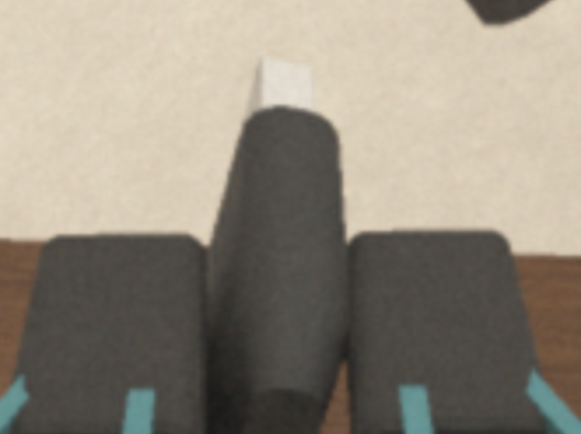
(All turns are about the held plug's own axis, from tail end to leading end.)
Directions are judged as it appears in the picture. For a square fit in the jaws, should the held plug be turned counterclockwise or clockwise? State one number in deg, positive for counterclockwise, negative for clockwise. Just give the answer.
+14
